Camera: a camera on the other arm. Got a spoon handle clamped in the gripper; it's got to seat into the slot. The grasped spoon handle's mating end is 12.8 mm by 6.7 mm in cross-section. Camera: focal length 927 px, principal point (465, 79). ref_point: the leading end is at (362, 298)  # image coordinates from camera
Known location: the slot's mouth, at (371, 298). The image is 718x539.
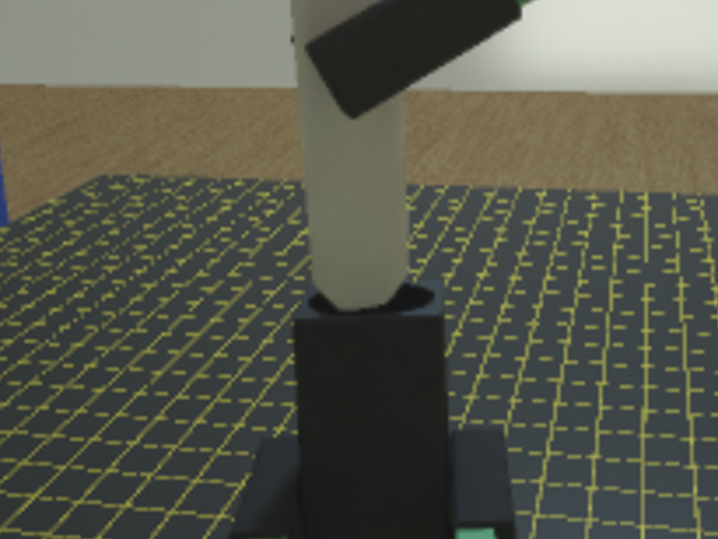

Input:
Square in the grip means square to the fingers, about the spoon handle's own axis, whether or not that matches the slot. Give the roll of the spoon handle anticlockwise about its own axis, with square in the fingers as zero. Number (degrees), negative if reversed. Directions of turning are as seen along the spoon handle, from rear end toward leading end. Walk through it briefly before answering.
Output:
Across its leading end, its midline runs from (334, 303) to (390, 294)
Square in the fingers, that would run from (334, 303) to (390, 293)
So it's rolled about 0°
Answer: 0
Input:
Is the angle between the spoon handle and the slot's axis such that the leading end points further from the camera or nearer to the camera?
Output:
further
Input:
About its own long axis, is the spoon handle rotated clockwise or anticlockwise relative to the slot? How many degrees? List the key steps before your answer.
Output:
Across its leading end, its midline runs from (334, 303) to (390, 294)
Matched to the slot, that would run from (334, 299) to (391, 298)
So it's rolled about 14° anticlockwise
Answer: 14° anticlockwise
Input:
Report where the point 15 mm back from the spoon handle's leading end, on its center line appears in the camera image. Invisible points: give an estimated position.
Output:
(357, 201)
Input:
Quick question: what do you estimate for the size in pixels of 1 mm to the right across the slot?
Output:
7.4
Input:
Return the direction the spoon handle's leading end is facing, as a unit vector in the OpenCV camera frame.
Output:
[0.00, 0.92, 0.39]
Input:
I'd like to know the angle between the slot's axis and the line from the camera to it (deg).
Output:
70
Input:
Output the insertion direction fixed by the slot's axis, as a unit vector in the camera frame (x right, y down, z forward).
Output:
[0.03, 0.99, 0.13]
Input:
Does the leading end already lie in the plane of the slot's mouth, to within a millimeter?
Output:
yes
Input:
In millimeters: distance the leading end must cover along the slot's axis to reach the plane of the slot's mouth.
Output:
0.8 mm
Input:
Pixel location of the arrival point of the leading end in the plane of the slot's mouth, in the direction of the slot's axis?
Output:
(362, 304)
